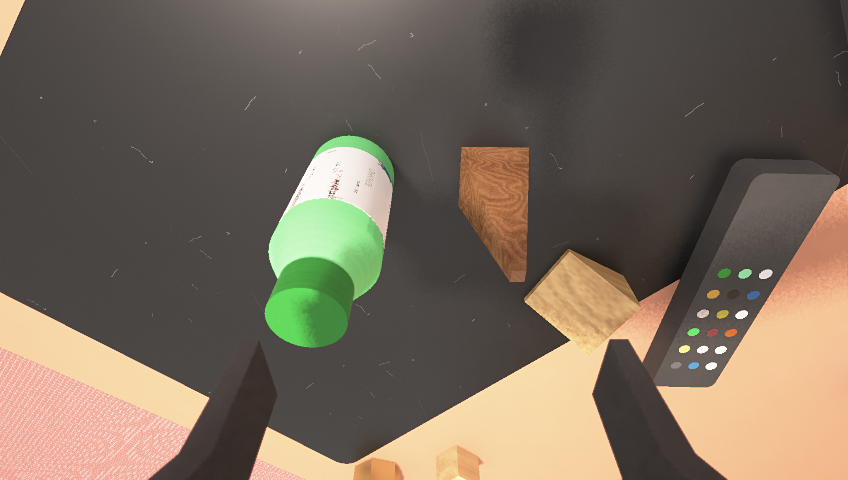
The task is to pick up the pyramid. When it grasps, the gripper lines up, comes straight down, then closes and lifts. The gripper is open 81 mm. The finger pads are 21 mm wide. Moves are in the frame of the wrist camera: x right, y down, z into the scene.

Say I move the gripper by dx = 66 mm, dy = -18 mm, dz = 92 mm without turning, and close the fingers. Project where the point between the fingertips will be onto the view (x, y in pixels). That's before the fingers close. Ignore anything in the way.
(574, 268)

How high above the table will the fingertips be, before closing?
60 mm

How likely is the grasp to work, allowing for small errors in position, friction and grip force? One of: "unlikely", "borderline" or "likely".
unlikely
